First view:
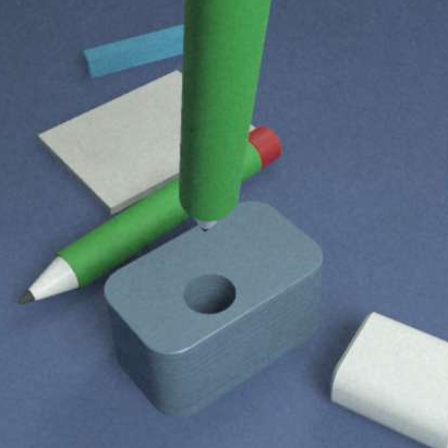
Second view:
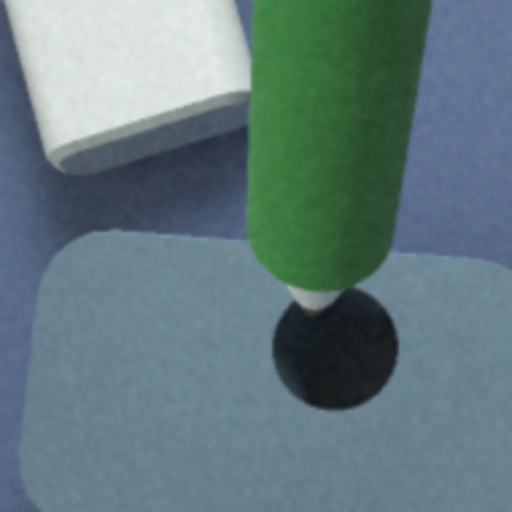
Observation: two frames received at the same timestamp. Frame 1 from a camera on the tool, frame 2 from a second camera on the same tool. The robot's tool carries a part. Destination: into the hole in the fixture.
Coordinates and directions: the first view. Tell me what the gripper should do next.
Tilt the part's tail end 4° left and 20° away from the camera, pivoting on its lower end. Shift the part 1.2 mm away from the camera. Then guide it straight in.

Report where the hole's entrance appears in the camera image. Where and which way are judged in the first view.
(209, 293)

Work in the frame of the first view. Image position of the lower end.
(205, 229)

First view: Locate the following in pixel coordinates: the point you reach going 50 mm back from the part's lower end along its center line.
(212, 148)

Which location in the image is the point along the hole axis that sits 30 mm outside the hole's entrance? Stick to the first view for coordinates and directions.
(205, 233)

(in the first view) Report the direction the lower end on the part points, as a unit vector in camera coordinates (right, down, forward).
[0.00, 0.46, 0.89]

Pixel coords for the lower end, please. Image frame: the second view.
(312, 310)

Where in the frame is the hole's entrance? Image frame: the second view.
(335, 347)

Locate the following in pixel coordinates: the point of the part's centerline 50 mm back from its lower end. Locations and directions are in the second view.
(331, 112)

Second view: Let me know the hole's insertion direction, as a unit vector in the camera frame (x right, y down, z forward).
[0.17, 0.17, 0.97]

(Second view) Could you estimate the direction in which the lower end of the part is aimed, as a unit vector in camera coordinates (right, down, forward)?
[0.00, 0.46, 0.89]

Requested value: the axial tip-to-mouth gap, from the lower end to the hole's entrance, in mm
33.0 mm

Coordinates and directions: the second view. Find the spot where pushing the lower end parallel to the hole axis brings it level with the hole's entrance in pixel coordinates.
(340, 340)

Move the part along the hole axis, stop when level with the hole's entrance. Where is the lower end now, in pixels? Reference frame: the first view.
(209, 296)

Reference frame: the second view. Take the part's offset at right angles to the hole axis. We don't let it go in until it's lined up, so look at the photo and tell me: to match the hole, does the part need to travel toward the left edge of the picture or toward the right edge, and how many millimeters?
Toward the left edge, 0.8 mm

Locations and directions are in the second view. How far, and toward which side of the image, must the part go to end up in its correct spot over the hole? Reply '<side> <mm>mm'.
left 0.8mm
